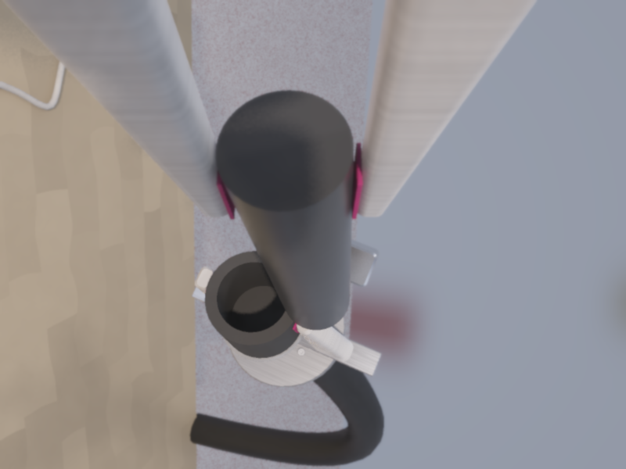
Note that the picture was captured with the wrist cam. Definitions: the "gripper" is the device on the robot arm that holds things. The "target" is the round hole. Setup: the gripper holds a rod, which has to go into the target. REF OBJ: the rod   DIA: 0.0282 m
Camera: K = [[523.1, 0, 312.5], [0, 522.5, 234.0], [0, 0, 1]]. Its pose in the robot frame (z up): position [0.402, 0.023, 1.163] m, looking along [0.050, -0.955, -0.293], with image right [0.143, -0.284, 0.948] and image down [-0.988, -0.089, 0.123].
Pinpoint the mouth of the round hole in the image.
(252, 296)
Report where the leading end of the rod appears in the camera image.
(316, 297)
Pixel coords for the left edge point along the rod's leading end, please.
(283, 297)
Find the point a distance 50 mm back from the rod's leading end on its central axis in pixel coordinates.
(308, 260)
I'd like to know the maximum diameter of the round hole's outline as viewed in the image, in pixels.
73 px
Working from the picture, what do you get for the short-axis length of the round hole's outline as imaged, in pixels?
69 px
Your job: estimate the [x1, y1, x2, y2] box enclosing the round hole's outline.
[216, 262, 288, 332]
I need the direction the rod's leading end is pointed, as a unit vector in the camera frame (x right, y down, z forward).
[0.06, 0.36, 0.93]
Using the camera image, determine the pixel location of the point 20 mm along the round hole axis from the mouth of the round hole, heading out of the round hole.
(246, 283)
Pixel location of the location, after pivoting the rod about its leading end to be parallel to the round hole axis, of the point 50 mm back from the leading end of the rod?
(314, 260)
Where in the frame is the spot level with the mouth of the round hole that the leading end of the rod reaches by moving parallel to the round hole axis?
(316, 298)
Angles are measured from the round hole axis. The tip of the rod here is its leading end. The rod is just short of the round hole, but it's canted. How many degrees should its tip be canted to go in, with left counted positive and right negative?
+2°
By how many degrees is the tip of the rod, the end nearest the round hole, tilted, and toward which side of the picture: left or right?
2° to the right
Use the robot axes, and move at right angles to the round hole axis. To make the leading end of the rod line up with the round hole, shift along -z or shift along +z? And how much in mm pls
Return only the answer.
-z, 26 mm
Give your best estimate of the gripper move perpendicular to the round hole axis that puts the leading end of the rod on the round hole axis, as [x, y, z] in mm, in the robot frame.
[-3.0, 7.0, -26.2]
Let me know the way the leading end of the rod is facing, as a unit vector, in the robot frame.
[-0.30, -0.94, -0.17]
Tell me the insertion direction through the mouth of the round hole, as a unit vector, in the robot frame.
[-0.30, -0.93, -0.21]
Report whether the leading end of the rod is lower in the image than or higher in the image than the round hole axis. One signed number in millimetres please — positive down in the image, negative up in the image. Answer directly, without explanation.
1
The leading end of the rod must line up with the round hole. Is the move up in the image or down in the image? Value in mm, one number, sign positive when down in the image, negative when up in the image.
-1
